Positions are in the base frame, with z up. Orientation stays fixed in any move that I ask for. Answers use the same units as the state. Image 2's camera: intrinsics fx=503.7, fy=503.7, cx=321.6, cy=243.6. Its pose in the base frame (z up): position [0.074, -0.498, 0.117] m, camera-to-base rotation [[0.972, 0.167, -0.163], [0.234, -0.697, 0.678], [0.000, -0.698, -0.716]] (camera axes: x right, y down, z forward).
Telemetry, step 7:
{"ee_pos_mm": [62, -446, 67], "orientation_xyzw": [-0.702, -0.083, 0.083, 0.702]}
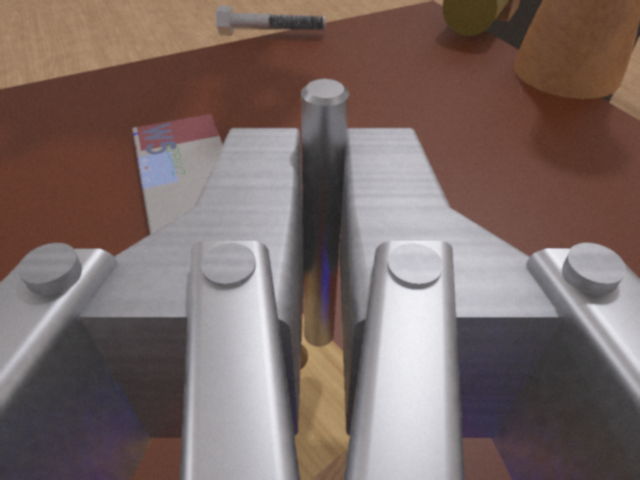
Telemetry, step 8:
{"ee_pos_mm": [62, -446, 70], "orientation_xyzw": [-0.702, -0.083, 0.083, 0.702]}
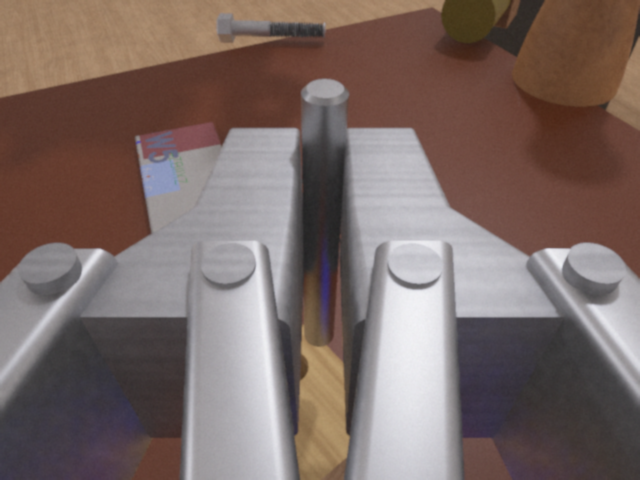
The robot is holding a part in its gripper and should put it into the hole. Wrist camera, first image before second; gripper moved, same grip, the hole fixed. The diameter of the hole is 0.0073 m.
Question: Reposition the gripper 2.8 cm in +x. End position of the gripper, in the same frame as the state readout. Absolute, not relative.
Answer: [90, -446, 70]
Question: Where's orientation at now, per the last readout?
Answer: [-0.702, -0.083, 0.083, 0.702]
